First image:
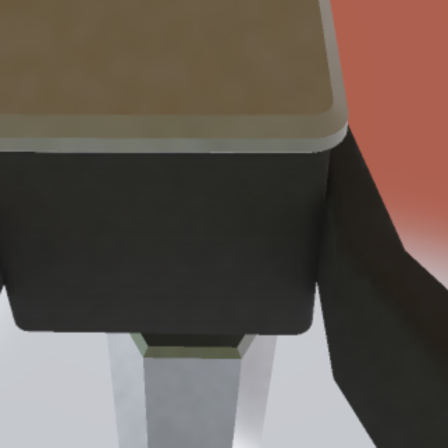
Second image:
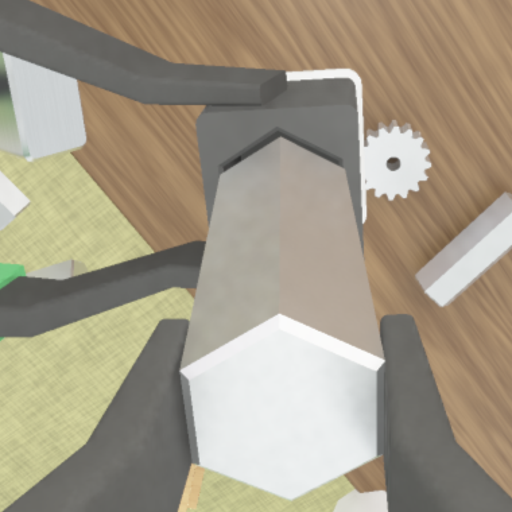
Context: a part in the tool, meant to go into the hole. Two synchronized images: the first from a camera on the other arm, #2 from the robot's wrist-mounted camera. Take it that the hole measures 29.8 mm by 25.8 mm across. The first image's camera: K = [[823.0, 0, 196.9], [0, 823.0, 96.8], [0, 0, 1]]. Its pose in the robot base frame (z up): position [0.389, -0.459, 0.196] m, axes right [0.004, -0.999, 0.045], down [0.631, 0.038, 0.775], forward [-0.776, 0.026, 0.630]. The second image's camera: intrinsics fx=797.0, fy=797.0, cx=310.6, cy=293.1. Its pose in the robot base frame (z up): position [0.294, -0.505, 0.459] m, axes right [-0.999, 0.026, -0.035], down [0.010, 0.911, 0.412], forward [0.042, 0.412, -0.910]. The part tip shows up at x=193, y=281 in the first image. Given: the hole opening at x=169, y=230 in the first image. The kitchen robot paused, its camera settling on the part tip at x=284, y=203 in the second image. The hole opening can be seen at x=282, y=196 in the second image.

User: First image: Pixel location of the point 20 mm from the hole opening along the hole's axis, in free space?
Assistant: x=175, y=313

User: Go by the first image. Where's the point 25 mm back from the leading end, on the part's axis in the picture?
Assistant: x=191, y=362

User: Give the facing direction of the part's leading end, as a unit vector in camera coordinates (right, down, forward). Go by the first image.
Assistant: [0.02, -0.73, -0.68]

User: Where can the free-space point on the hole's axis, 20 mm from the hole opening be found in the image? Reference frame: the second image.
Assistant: x=276, y=228

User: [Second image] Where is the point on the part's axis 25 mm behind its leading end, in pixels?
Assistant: x=284, y=254

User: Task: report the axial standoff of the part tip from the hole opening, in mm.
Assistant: 14

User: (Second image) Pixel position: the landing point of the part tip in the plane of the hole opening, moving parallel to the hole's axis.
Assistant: x=288, y=183

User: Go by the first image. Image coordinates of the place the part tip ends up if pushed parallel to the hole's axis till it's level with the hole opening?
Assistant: x=190, y=223

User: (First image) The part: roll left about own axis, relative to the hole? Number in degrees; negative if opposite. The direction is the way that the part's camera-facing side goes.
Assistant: -1.6

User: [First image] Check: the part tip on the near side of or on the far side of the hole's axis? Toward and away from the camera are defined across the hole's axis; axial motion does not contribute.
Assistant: Far side

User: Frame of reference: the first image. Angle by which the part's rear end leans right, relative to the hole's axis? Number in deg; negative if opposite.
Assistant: -2.3

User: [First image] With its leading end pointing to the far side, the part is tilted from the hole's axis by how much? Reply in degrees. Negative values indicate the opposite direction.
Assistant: -3.8
